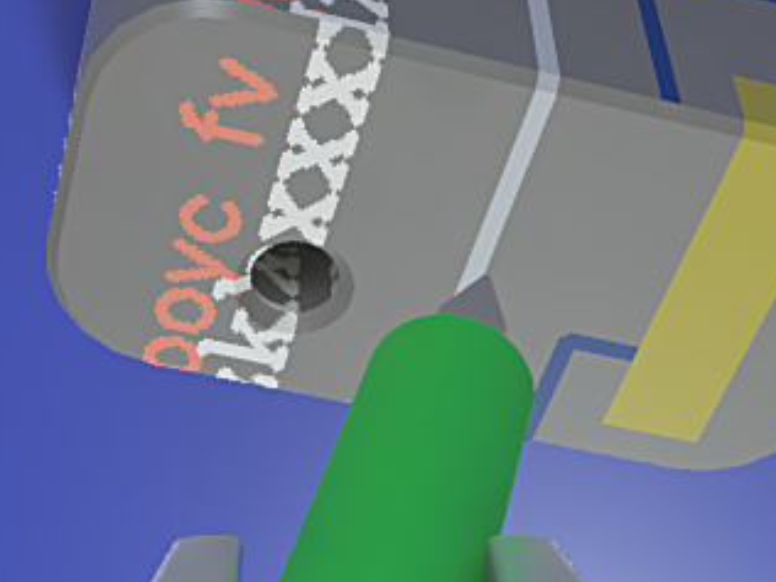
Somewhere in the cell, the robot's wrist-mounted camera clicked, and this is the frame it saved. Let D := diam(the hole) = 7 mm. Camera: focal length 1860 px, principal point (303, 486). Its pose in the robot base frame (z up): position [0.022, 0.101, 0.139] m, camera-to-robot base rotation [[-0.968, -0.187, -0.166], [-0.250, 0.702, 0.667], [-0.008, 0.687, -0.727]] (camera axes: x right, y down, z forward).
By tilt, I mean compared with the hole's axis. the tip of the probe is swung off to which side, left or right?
right

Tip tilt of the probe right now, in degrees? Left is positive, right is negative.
-12°

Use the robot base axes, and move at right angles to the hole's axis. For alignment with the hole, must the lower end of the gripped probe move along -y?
No

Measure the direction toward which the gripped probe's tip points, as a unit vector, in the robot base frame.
[-0.25, 0.10, -0.96]

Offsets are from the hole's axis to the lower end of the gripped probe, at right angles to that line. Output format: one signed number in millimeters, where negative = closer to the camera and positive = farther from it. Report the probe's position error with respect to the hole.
-8.3

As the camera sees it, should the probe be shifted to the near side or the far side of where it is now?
the far side

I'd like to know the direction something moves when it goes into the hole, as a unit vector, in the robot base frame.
[0.00, 0.00, -1.00]

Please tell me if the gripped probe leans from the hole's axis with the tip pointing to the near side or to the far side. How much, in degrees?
10 degrees to the far side
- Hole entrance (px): (294, 286)
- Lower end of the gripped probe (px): (486, 278)
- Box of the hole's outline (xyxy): [249, 250, 338, 321]
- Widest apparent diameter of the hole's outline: 89 px
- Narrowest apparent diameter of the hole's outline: 71 px
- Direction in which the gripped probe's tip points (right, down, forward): [0.23, -0.54, 0.81]
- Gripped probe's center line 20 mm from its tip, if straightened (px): (506, 472)
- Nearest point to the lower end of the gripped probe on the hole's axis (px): (292, 377)
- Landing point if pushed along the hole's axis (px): (476, 189)
